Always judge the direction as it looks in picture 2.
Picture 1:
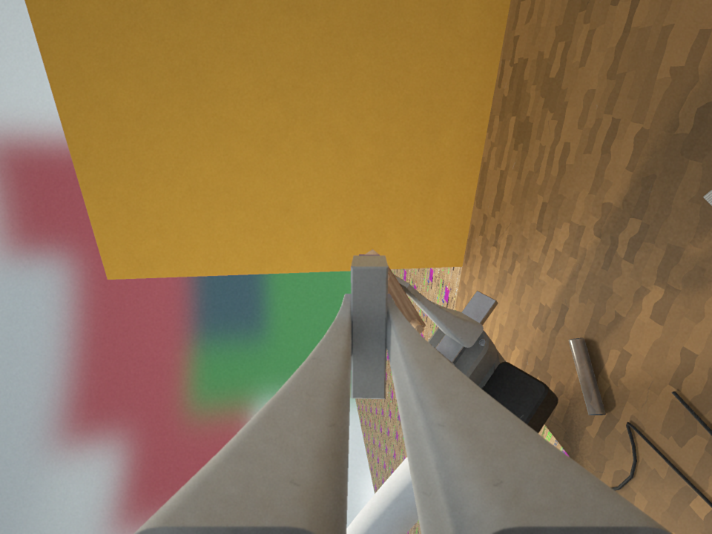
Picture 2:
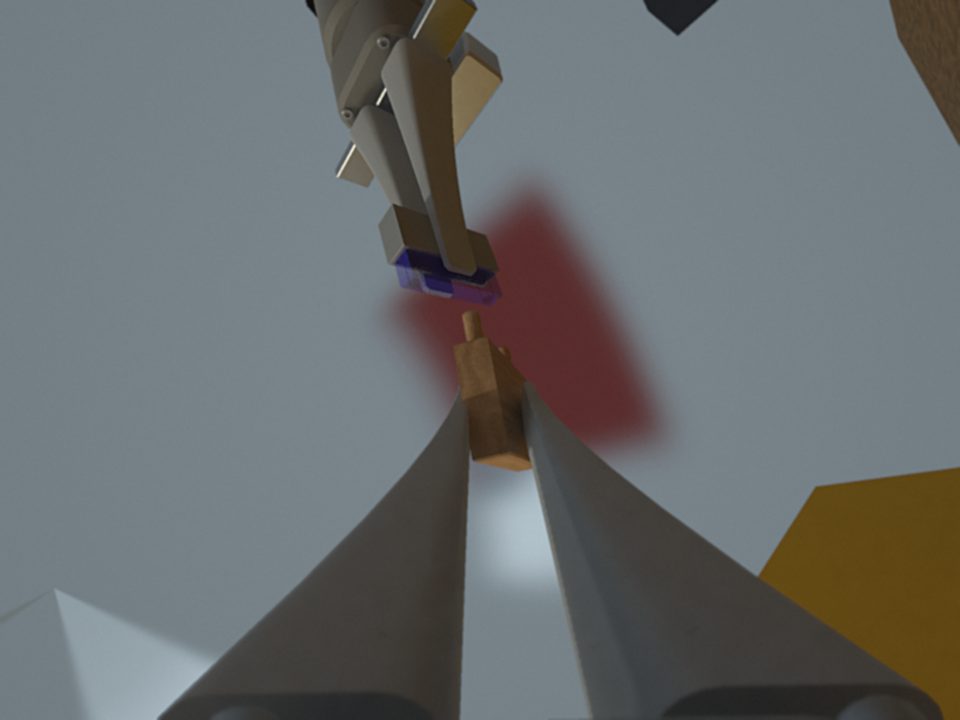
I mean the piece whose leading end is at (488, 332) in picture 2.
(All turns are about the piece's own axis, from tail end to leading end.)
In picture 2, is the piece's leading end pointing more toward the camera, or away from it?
Away
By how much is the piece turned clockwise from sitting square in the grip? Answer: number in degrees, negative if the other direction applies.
-18
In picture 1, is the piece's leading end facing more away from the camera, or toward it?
Toward
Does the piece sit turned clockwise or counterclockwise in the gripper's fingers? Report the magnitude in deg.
Counterclockwise, 18°
